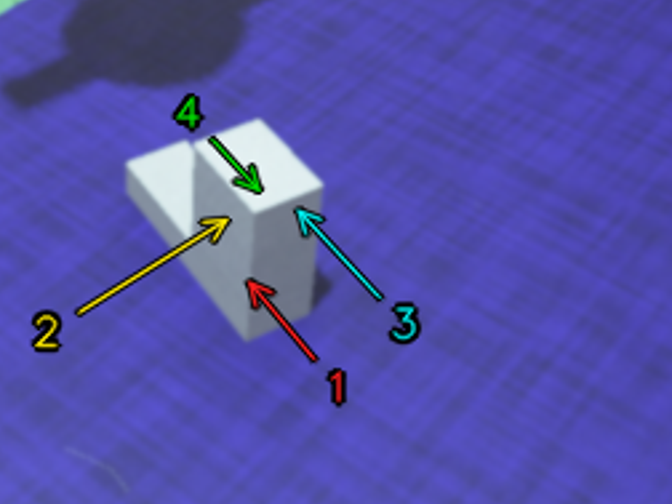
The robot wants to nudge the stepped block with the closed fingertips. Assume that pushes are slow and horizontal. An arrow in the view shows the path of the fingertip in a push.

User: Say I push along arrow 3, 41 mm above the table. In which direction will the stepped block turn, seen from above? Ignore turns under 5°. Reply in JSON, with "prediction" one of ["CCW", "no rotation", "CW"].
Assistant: {"prediction": "CCW"}
